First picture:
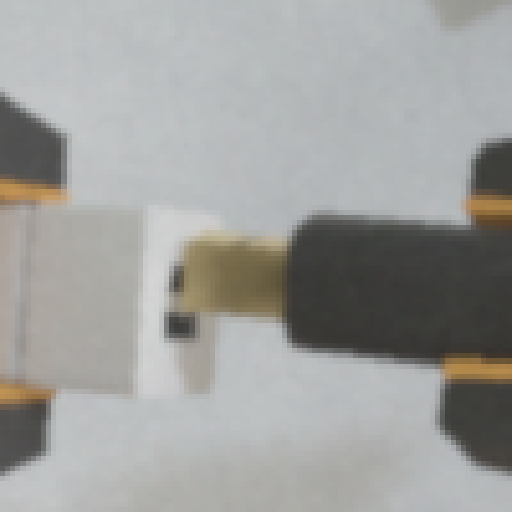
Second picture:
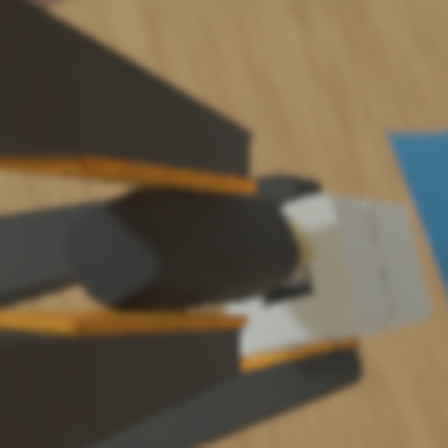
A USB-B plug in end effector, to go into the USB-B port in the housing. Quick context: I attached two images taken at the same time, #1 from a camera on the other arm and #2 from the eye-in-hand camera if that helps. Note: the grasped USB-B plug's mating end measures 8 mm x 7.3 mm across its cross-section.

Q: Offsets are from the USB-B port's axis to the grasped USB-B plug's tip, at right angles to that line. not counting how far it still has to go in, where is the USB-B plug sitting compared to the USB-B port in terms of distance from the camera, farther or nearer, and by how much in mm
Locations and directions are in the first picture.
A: farther, 1 mm
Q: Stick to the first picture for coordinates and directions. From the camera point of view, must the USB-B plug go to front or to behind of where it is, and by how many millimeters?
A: To front, 1 mm
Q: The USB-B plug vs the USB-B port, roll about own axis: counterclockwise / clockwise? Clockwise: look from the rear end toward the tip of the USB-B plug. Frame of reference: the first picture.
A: counterclockwise
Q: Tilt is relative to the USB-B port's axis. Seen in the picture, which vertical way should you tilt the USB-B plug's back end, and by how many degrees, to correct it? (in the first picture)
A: Up, 3°
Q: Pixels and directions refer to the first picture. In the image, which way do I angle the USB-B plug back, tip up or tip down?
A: Tip down
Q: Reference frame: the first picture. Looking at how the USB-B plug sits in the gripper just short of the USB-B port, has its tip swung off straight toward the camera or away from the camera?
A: Its tip has swung 3° toward the camera.
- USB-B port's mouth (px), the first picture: (182, 303)
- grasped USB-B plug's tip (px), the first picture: (195, 268)
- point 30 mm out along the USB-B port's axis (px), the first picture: (458, 319)
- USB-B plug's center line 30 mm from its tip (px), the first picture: (472, 297)
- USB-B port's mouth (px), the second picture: (283, 274)
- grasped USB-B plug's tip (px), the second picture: (283, 247)
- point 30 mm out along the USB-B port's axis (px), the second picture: (182, 272)
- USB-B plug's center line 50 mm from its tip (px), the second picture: (121, 250)
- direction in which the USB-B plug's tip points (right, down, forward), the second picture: [0.57, 0.03, 0.82]
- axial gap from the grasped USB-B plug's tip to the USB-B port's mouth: 0.1 cm
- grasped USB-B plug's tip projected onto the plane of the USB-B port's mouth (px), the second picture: (285, 247)
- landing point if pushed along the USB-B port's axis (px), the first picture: (189, 268)
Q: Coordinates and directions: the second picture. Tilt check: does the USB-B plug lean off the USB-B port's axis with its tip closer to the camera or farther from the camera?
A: farther
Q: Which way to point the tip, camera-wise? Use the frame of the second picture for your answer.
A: Toward the camera.
